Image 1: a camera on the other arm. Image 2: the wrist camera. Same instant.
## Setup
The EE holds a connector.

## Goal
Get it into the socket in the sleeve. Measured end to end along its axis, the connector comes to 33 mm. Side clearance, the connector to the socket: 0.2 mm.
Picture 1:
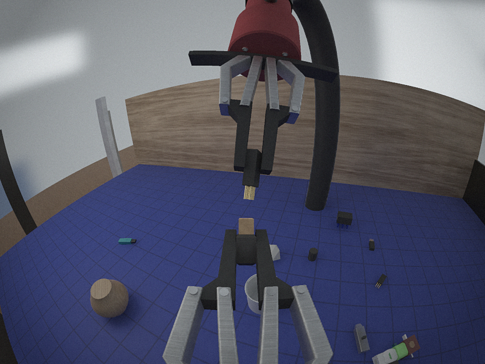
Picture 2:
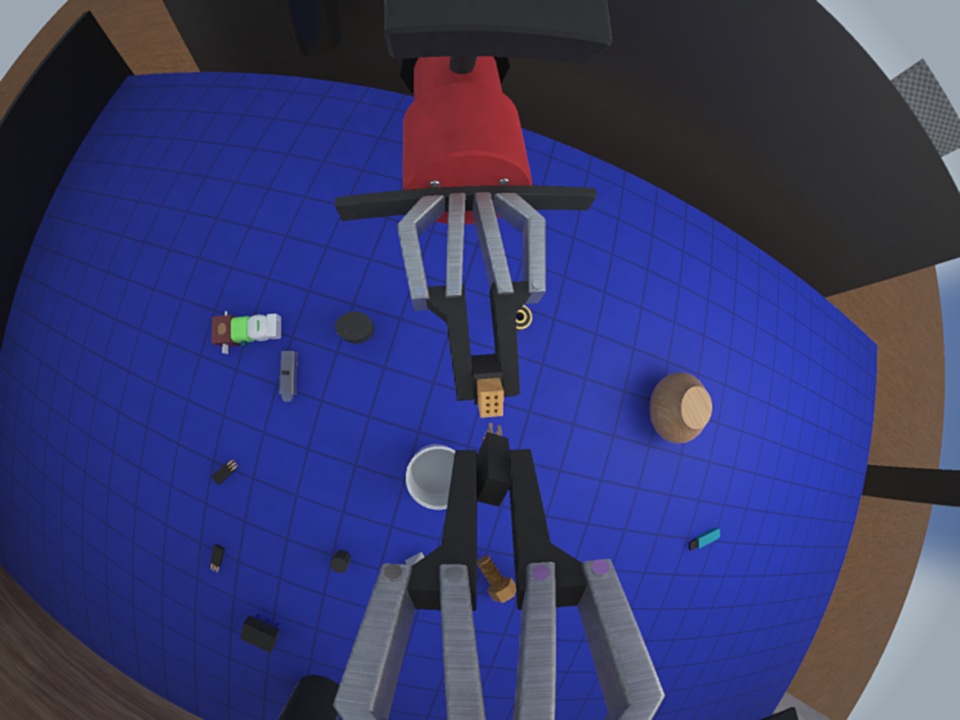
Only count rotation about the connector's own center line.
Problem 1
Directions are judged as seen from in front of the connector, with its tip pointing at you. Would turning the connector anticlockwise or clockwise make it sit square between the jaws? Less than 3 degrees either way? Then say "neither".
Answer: Clockwise
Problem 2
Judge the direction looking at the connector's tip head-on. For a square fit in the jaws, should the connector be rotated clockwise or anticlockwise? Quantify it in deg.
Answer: 21 degrees clockwise
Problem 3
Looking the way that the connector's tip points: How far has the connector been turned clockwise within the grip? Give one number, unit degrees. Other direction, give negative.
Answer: +21
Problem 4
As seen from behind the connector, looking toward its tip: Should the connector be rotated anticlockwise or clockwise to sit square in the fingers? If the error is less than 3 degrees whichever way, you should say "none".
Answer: Anticlockwise
